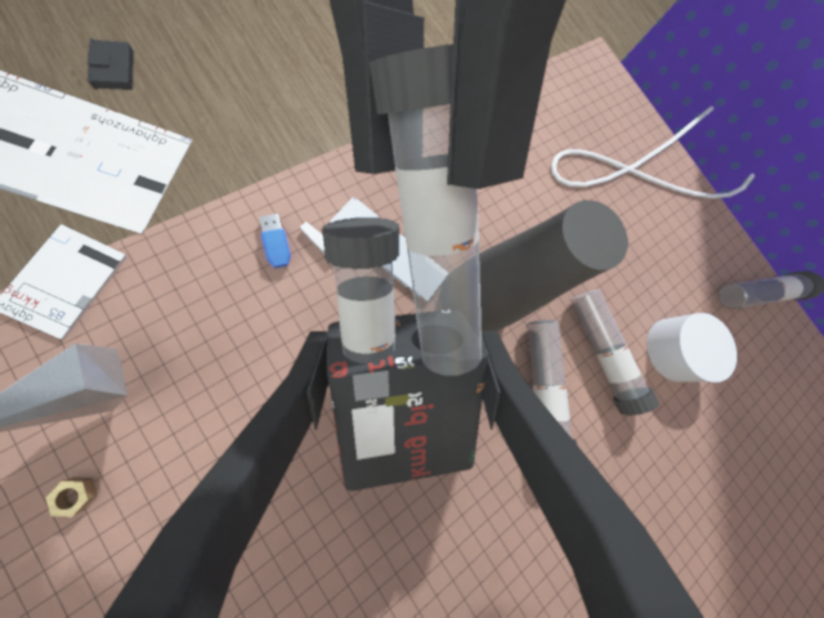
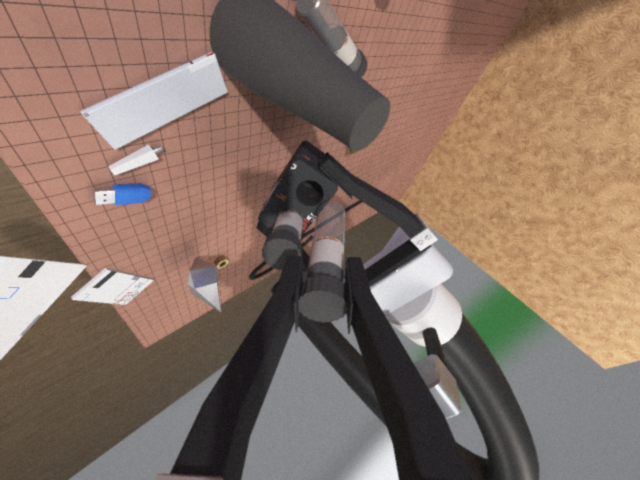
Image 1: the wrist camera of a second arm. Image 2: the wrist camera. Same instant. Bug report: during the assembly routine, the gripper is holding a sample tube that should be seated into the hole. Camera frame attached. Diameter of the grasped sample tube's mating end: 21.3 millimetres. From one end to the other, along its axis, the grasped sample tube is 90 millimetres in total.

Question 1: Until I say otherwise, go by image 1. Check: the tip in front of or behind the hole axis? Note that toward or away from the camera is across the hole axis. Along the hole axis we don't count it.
in front
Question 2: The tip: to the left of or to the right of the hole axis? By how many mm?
right, 6.1 mm
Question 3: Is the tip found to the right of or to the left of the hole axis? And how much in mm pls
right, 6.1 mm
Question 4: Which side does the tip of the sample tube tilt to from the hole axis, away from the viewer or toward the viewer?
away
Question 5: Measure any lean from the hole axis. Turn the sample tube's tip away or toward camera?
toward
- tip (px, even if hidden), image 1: [451, 357]
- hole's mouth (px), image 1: [436, 338]
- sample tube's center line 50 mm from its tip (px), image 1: [440, 223]
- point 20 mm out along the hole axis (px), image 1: [438, 296]
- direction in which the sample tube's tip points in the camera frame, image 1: [0.14, 0.86, 0.50]
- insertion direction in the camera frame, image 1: [0.01, 0.88, 0.47]
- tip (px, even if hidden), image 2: [331, 211]
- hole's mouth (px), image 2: [309, 193]
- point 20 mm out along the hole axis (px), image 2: [308, 204]
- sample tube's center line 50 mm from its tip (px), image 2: [327, 255]
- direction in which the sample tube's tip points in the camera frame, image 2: [0.10, -0.61, 0.79]
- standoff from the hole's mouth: 6.2 mm
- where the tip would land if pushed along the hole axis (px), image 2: [331, 208]
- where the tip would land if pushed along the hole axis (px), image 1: [450, 370]
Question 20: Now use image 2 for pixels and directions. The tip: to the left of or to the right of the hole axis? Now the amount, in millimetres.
right, 17.6 mm
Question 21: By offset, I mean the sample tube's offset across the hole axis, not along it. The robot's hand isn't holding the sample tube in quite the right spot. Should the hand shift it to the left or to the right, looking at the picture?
It should shift it to the left.
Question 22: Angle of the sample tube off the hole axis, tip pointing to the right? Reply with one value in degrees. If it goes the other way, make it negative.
+3.1
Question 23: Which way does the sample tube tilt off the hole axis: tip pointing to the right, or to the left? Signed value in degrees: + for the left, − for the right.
-3.1
